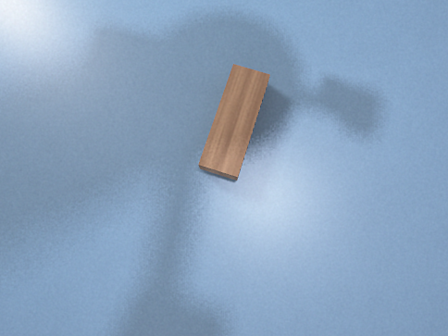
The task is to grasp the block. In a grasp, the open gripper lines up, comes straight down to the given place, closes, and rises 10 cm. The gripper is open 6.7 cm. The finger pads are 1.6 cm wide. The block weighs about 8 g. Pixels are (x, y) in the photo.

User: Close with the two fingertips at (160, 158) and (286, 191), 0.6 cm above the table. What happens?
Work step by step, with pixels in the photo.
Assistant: Way in: clear.
The fingers overlap it by 0.6 cm from their tips.
Width at the pads: 2.0 cm
Once gripped, the pads press on it head-on.
Weight: about 8 g
Center of mass: (235, 121), 2.6 cm horizontally from the middle of where it's gripped
The pads can hold that.
Answer: It's held firmly, and lifts cleanly.
